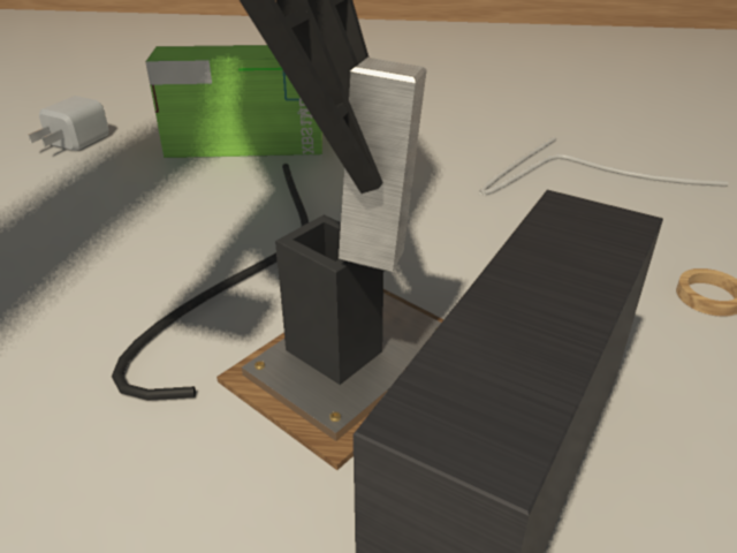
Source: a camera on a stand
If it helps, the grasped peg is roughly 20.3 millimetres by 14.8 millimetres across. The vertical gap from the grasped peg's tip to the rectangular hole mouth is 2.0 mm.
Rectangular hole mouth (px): [329, 240]
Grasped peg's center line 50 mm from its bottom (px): [384, 127]
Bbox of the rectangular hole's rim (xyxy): [292, 222, 367, 261]
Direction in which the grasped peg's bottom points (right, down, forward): [-0.08, 0.83, 0.55]
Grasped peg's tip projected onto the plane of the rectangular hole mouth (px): [371, 261]
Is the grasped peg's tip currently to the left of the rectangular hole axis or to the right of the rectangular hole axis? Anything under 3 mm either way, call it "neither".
Right
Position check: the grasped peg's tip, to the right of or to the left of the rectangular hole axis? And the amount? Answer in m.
Right, 0.0156 m
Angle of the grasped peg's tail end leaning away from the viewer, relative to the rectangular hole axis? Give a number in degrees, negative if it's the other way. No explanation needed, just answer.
1
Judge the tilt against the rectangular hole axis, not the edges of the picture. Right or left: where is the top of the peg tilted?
right
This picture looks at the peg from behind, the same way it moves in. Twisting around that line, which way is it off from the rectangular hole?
Counterclockwise.
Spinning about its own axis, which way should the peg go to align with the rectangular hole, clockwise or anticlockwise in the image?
It should go clockwise.
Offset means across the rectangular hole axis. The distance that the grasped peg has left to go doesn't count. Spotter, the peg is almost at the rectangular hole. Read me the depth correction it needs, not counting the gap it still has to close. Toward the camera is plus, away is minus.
-14.8 mm
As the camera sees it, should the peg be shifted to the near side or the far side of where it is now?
the far side
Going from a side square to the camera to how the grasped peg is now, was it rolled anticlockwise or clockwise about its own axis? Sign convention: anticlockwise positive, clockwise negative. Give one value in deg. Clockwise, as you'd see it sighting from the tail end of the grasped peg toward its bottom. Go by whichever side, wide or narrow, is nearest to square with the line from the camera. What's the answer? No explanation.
-15
